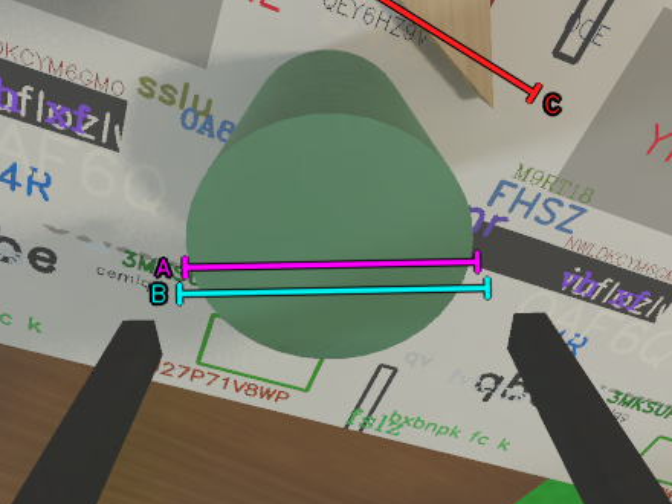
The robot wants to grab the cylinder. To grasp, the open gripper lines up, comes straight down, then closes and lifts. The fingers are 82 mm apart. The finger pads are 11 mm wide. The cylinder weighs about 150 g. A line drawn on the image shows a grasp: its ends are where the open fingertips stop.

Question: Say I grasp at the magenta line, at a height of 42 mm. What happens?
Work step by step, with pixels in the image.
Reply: Open fingertips: [185, 267] and [477, 261]
Way in: clear.
The fingers overlap it by 34 mm from their tips.
They only catch its edge, so the first finger pushes it aside.
Answer: A finger catches its edge, and pushes it aside.
